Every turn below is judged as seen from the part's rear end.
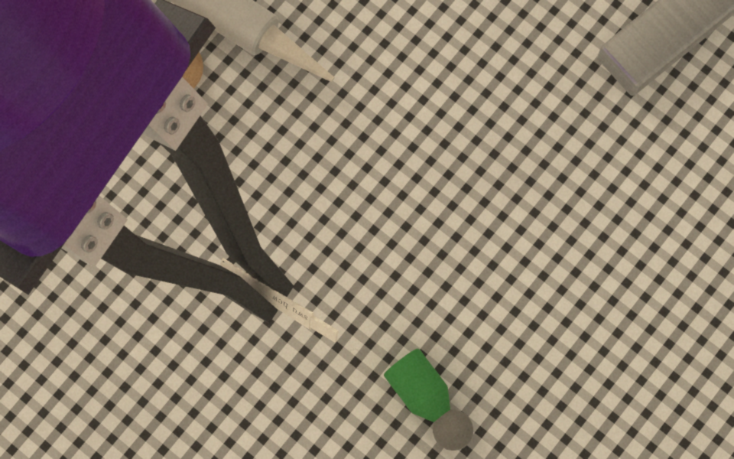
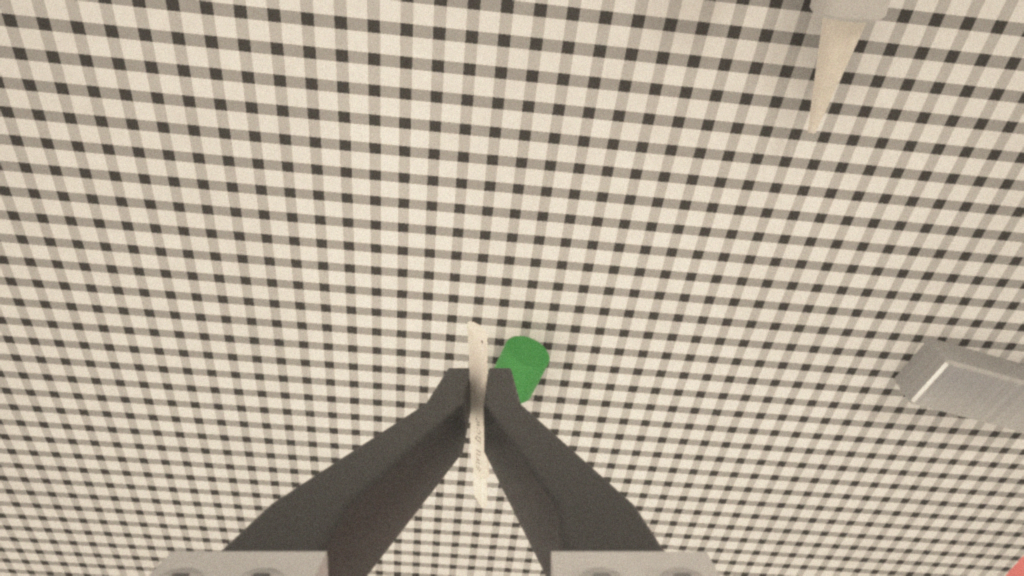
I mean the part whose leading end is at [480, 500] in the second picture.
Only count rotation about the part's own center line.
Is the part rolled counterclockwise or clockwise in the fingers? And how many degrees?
Counterclockwise, 26 deg
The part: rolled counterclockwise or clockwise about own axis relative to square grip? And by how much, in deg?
Counterclockwise, 26 deg
